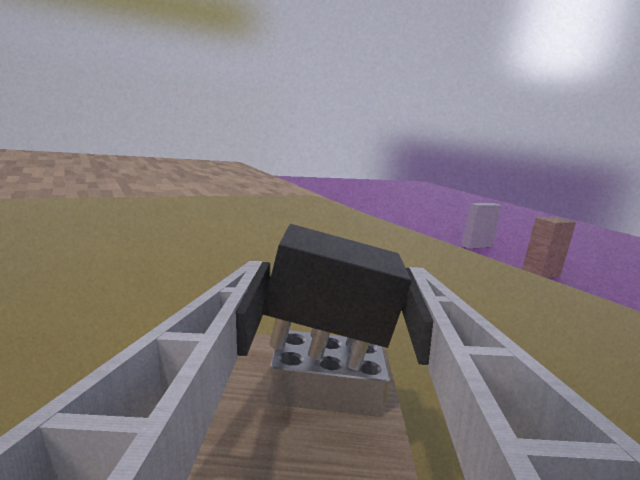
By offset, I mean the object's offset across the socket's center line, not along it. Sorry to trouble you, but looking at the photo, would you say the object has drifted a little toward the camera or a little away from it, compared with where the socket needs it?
toward
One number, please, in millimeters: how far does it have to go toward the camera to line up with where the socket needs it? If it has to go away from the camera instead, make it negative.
-0.9 mm
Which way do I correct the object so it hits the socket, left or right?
right
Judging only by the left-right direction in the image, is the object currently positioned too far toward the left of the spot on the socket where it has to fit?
Yes
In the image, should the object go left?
No
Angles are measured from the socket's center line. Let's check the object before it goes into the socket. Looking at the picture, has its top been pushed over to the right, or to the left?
Right
